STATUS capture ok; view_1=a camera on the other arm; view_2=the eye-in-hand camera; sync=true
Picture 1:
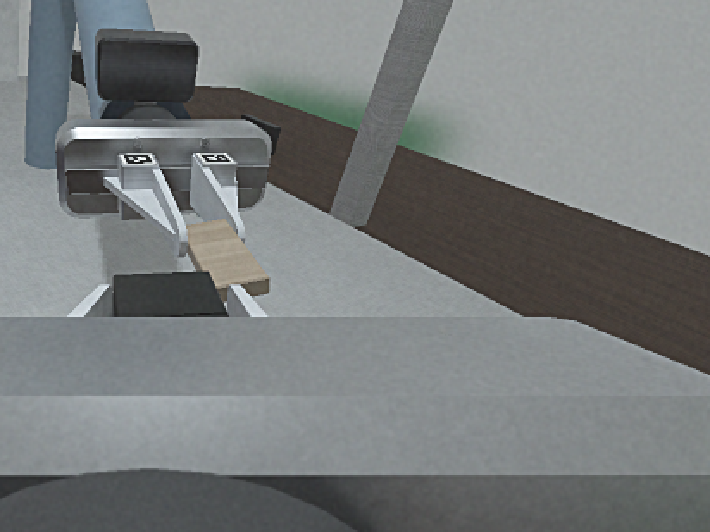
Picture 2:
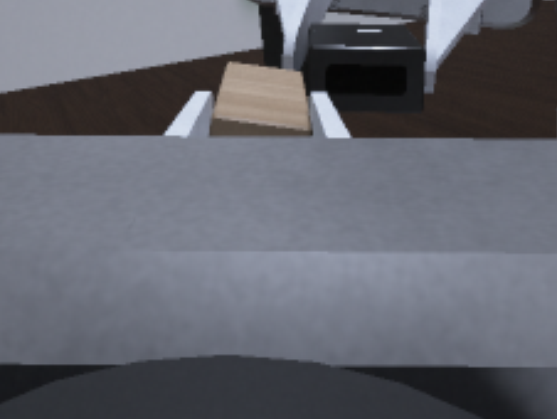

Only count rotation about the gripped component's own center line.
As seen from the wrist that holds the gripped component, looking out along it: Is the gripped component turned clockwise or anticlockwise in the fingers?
Clockwise

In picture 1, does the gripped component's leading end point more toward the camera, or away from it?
Toward

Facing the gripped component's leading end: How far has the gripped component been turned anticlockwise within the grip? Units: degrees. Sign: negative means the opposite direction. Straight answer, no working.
7
